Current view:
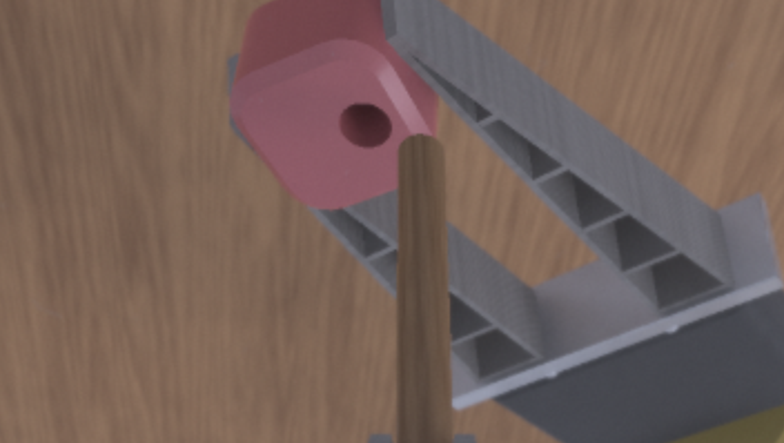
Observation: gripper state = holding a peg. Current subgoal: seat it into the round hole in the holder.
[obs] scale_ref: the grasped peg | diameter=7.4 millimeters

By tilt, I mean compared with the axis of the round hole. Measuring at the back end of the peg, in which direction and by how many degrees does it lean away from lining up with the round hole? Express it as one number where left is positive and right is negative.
-2.6°
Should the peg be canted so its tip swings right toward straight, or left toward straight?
Right
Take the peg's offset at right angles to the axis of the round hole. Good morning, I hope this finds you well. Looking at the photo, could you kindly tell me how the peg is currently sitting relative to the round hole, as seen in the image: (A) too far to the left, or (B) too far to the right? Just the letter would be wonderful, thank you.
B
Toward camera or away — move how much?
6.4 mm away from the camera.
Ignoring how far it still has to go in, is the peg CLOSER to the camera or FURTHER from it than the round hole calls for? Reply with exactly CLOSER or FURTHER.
CLOSER
